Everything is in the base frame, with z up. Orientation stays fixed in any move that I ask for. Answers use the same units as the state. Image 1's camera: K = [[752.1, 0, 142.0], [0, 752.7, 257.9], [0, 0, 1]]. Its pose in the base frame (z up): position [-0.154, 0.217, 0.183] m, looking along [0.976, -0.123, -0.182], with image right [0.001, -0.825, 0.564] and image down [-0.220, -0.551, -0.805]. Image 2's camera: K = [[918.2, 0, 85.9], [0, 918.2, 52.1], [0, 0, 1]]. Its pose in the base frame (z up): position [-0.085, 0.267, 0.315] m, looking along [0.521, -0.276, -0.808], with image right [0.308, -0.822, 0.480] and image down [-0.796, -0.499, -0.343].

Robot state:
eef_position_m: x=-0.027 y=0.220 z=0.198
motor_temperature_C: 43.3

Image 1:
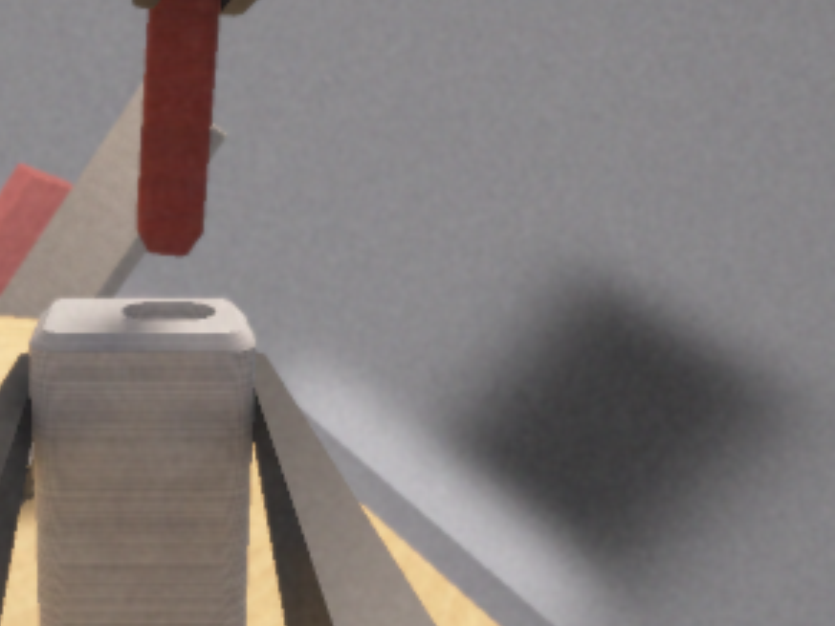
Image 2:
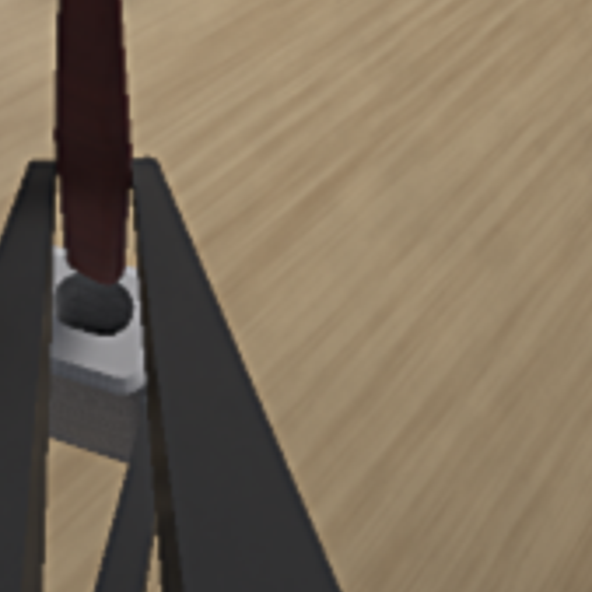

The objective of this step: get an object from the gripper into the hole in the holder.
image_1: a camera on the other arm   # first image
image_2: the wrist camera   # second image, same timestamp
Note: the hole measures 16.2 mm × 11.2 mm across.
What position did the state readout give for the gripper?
x=-0.027 y=0.220 z=0.198
